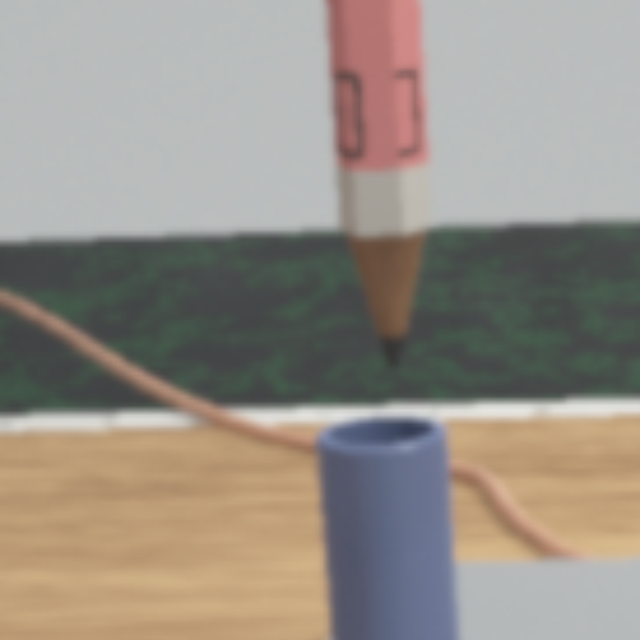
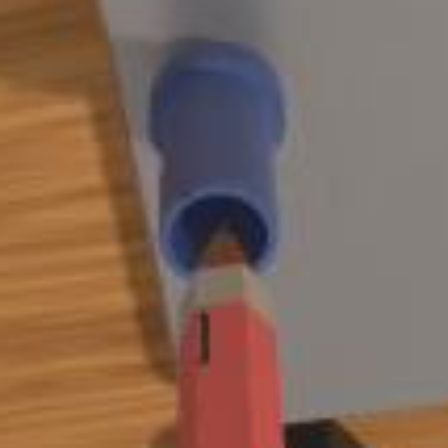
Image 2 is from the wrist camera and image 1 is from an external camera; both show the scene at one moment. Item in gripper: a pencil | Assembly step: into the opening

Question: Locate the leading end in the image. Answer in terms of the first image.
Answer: (394, 368)
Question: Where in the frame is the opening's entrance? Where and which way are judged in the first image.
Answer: (381, 431)
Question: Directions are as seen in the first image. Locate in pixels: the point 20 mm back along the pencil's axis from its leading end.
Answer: (384, 199)
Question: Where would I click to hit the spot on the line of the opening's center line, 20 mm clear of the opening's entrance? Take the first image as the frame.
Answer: (369, 261)
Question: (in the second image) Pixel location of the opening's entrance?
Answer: (218, 237)
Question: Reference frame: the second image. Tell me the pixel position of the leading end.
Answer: (222, 226)
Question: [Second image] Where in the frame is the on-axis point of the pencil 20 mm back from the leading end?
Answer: (225, 317)
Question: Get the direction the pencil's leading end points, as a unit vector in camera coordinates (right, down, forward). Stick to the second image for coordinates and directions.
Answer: [0.05, -0.63, 0.77]
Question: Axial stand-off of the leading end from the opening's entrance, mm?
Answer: 6.1 mm
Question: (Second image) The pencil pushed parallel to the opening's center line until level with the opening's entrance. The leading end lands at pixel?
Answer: (221, 200)
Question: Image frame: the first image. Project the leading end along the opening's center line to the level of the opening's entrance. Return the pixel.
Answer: (397, 418)
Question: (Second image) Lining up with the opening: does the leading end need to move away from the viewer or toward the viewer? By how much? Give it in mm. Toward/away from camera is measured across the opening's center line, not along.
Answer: 5.4 mm away
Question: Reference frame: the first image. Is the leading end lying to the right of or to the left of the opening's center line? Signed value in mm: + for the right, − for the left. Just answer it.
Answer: 2.0
